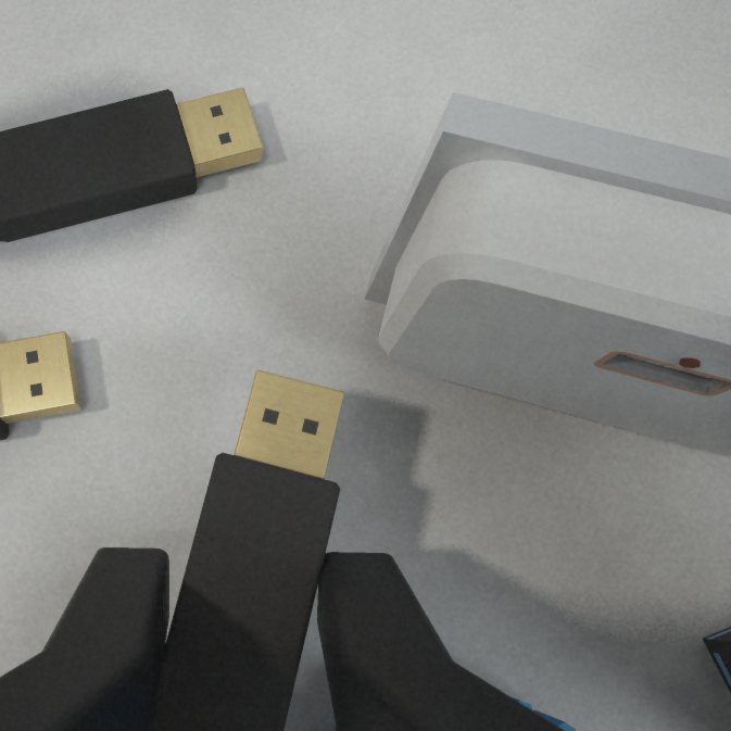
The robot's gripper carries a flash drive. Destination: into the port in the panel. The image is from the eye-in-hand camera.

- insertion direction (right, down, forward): [0.28, -0.93, 0.24]
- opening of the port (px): (664, 373)
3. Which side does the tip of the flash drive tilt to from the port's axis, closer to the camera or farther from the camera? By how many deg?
2° closer
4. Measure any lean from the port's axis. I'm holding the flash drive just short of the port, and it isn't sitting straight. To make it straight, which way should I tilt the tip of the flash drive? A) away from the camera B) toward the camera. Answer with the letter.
A
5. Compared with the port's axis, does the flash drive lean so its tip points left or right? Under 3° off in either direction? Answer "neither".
neither
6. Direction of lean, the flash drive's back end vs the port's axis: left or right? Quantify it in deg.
1° right
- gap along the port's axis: 9.1 mm
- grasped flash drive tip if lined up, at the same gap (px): (652, 448)
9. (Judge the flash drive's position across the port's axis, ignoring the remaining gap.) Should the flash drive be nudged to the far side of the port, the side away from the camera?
No
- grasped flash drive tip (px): (299, 383)
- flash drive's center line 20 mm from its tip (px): (262, 530)
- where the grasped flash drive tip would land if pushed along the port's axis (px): (316, 321)
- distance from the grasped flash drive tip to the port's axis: 42.2 mm
